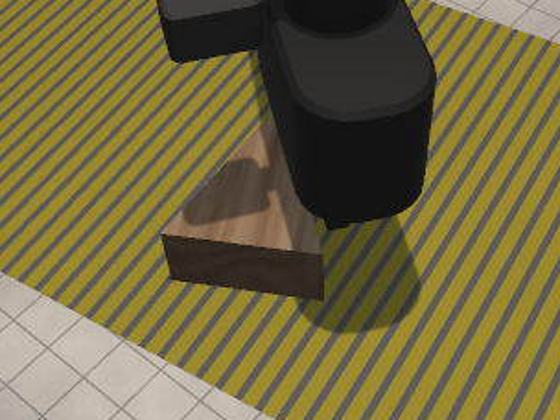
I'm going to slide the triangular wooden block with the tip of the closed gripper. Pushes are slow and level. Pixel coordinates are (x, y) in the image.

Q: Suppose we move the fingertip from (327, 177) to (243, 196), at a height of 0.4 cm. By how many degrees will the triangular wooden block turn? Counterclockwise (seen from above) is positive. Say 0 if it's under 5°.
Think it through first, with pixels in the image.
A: In the image, it goes mostly left.
The center of mass is at (257, 218). Projected to the push's height, it's at (259, 236).
The push's line passes above the center of mass.
Pushing left, above the center of mass, turns it counterclockwise.
Answer: 26
